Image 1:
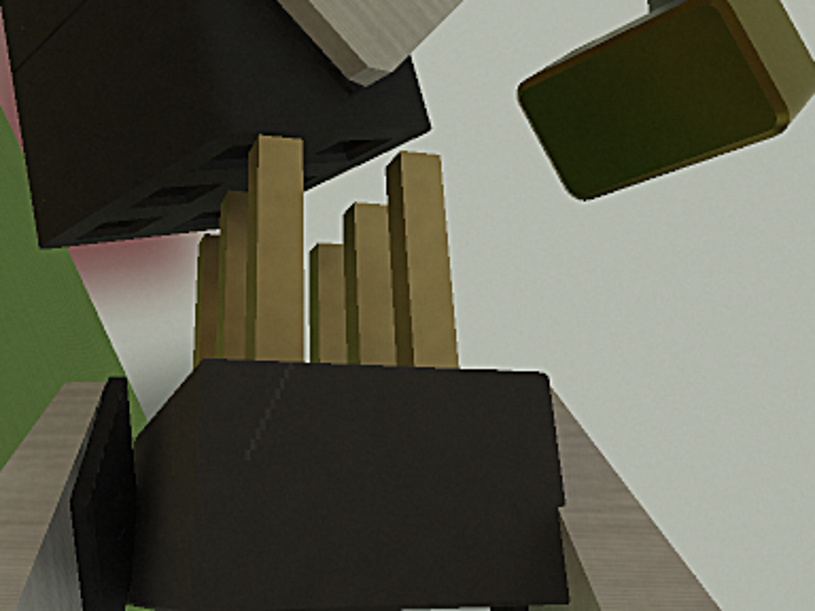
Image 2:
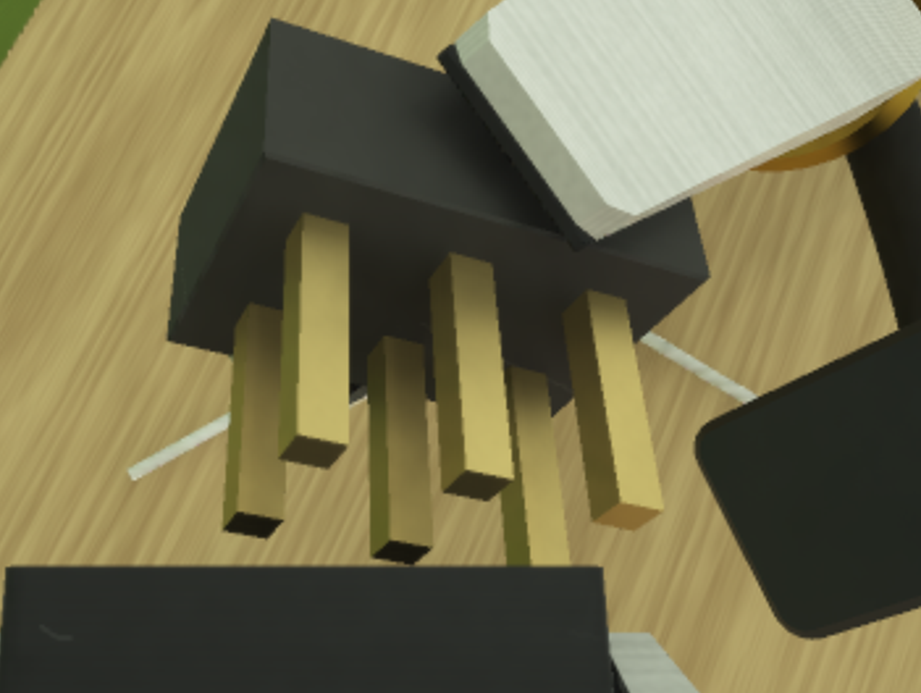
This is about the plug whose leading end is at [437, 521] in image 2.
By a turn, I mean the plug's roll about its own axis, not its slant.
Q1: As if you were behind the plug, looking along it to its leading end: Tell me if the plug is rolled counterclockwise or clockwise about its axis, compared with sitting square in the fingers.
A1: Clockwise
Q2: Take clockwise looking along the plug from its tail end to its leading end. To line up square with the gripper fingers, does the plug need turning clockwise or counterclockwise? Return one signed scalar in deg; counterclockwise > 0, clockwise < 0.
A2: +16
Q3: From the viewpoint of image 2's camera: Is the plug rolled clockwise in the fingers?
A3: No
